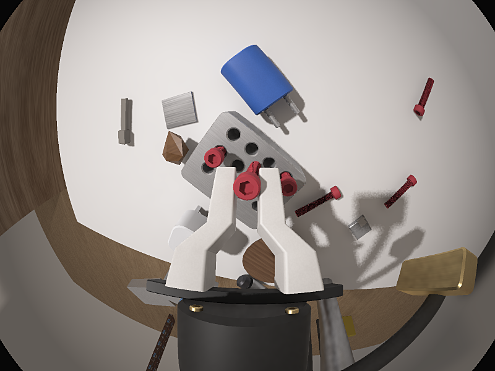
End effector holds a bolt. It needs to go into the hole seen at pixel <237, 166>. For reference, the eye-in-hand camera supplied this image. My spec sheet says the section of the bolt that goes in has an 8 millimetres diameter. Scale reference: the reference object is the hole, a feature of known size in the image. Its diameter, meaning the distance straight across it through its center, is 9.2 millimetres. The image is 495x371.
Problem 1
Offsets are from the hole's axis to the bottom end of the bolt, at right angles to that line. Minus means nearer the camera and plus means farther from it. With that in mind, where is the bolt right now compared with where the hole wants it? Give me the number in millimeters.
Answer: -6.7 mm
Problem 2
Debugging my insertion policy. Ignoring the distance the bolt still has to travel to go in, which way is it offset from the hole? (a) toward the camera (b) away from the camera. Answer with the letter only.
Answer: a
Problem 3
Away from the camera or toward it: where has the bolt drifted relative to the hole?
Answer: Toward it
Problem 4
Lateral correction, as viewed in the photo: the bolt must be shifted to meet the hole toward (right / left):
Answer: Left
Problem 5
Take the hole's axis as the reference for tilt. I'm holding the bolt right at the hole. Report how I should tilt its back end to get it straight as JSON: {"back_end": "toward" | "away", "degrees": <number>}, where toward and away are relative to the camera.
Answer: {"back_end": "away", "degrees": 5}
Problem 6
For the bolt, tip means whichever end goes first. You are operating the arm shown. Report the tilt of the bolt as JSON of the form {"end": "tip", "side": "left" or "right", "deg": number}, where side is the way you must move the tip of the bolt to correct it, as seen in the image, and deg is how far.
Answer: {"end": "tip", "side": "left", "deg": 3}
